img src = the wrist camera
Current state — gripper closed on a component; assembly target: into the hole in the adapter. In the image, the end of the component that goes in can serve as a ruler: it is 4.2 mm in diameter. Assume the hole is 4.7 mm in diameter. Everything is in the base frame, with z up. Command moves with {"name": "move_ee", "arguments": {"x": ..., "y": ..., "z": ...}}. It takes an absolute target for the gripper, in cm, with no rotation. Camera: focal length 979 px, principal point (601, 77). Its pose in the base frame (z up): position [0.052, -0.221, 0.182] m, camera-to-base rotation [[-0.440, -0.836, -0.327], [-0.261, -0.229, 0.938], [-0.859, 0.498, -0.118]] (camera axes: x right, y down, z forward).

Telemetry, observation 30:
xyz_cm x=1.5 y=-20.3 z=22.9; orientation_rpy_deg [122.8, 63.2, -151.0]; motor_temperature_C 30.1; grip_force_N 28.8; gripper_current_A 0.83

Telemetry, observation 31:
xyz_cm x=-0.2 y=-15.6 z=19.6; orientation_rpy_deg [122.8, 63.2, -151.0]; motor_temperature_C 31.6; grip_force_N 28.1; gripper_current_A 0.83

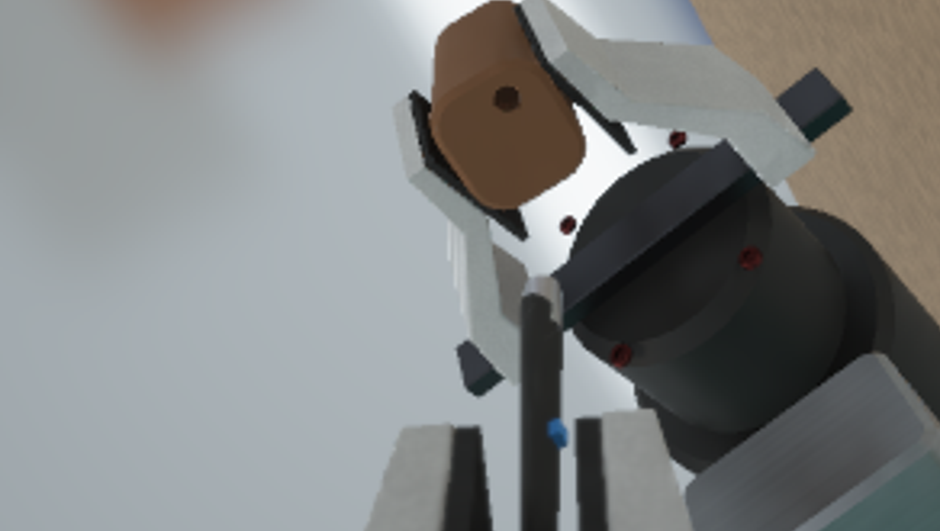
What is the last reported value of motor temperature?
31.6 C
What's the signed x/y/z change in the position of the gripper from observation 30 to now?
x=-1.7 y=4.7 z=-3.3
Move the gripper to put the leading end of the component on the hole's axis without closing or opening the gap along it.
{"name": "move_ee", "arguments": {"x": -0.1, "y": -15.6, "z": 19.6}}
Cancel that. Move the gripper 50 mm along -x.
{"name": "move_ee", "arguments": {"x": -5.2, "y": -15.6, "z": 19.6}}
